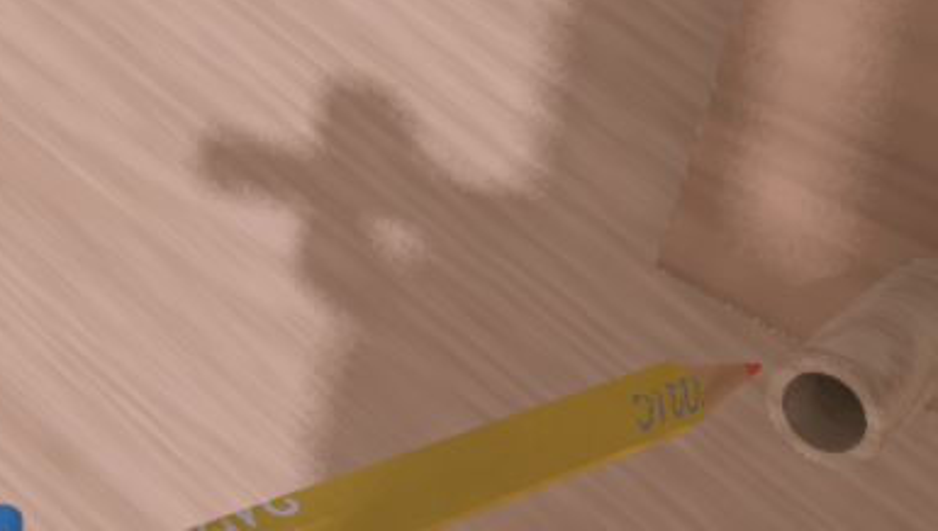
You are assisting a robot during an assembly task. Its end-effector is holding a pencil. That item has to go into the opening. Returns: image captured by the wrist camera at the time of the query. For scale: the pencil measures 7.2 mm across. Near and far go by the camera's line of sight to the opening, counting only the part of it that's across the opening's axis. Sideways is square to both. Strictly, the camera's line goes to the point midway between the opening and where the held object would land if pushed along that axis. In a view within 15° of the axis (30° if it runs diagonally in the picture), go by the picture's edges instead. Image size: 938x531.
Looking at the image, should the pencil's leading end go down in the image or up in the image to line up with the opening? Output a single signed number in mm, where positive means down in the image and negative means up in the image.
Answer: 7.2

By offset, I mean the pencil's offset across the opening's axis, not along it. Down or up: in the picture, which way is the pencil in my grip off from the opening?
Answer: up

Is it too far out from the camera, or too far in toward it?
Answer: Too far out from the camera, 1.5 mm.

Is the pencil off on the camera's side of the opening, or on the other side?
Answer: the other side

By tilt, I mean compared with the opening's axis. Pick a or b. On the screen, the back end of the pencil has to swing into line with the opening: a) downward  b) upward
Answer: a

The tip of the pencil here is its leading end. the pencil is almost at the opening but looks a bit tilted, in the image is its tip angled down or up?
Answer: its tip is angled down.
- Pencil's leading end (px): x=758, y=366
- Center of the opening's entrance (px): x=823, y=412
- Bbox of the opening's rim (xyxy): [782, 372, 866, 453]
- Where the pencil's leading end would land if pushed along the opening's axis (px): x=759, y=365
